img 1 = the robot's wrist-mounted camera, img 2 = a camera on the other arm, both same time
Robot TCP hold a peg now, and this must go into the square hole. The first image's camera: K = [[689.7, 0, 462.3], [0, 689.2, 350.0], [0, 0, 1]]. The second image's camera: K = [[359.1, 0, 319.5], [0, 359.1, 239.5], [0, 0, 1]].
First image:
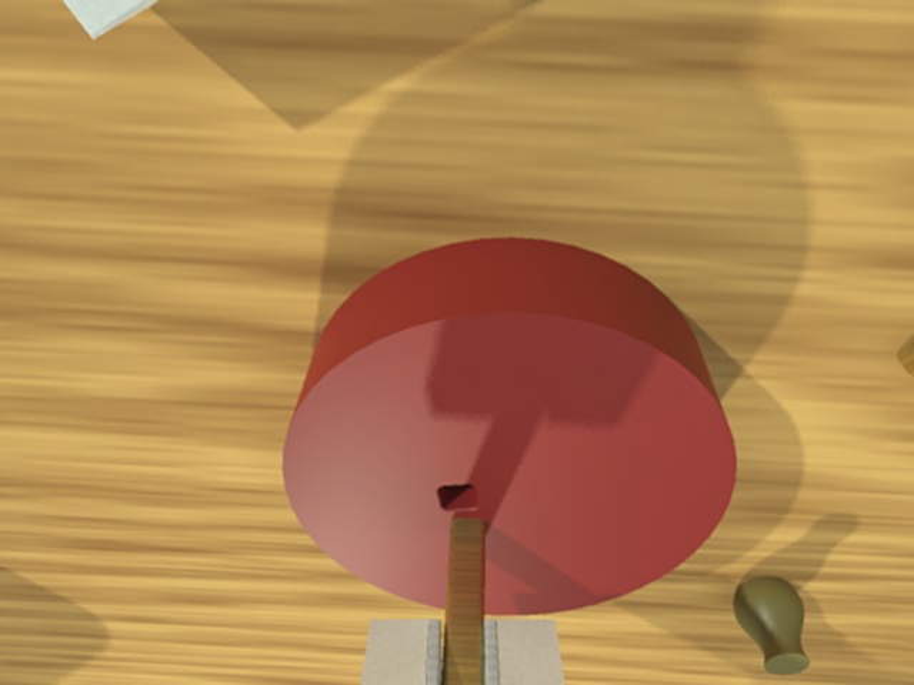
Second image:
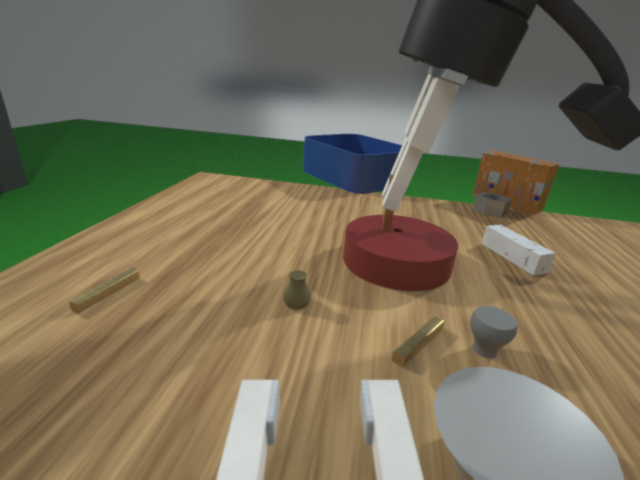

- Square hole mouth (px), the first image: (458, 498)
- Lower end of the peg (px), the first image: (468, 529)
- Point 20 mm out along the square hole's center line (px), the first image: (454, 574)
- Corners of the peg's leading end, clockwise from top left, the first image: (450, 518), (486, 519), (485, 540), (451, 539)
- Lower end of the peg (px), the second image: (386, 229)
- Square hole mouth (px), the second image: (398, 230)
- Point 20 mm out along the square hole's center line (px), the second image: (401, 210)
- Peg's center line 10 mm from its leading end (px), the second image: (387, 219)
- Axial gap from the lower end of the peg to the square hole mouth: 0.01 cm
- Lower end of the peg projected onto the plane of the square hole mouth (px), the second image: (386, 229)
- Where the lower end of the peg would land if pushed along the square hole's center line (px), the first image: (468, 529)
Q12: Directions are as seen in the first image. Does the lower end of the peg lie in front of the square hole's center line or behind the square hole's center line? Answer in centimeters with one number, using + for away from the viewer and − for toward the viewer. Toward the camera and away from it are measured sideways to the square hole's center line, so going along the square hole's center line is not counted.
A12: 1.11
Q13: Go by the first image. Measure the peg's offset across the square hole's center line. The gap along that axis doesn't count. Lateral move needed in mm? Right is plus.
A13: -2.6 mm
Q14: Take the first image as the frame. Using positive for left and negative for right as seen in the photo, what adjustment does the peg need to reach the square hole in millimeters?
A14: +2.6 mm
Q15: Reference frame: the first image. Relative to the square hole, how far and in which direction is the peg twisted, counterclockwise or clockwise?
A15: It's twisted 8° clockwise.
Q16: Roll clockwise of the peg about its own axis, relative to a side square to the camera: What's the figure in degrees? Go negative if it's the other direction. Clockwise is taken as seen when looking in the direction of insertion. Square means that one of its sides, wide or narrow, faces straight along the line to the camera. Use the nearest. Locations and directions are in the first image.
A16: -1
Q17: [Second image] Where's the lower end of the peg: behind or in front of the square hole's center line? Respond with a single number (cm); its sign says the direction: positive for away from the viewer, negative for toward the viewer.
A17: -0.34
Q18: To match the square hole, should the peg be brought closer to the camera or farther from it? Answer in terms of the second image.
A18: Farther
